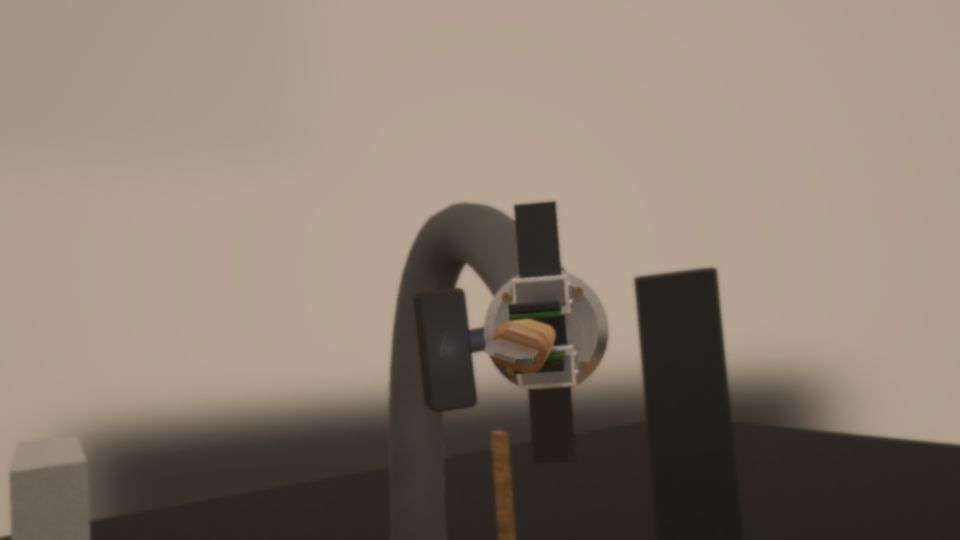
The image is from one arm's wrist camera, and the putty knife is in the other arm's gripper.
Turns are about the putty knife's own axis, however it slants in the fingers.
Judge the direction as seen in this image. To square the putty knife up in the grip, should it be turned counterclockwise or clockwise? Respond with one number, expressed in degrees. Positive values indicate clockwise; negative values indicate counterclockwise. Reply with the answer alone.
-22

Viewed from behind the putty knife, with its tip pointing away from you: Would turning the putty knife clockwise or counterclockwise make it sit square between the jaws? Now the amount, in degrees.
22 deg clockwise

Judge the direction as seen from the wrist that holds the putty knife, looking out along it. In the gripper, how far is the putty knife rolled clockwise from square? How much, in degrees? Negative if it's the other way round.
-22

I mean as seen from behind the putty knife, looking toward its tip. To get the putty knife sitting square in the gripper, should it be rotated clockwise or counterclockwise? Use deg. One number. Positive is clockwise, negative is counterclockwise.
22
